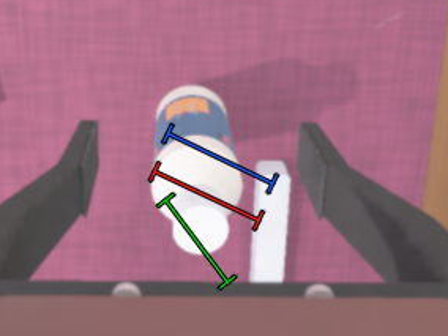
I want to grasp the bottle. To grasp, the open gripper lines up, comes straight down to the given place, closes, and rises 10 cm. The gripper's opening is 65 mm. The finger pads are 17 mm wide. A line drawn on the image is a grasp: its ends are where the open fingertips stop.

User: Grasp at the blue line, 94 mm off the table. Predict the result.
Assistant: The fingers miss it, and close on air.
